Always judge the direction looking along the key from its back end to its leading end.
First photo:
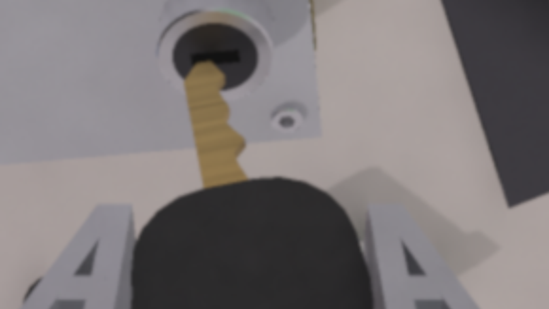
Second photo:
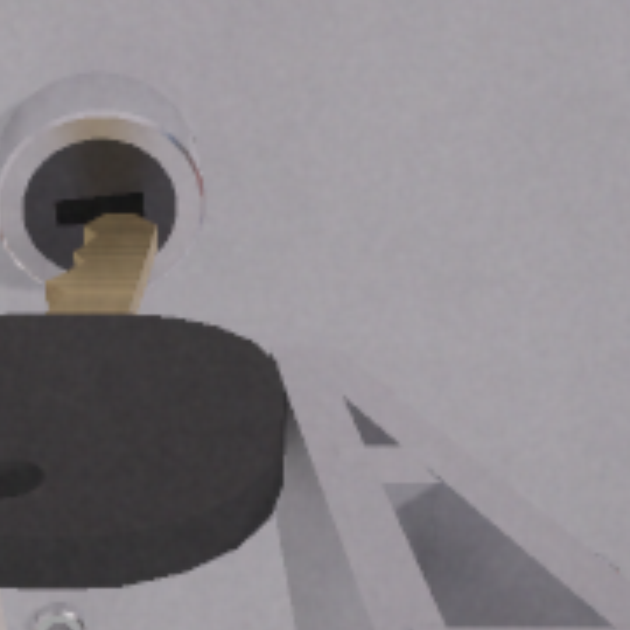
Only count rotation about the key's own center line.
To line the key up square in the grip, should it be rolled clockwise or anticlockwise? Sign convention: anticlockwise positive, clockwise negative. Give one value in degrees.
-4
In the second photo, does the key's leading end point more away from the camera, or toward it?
away
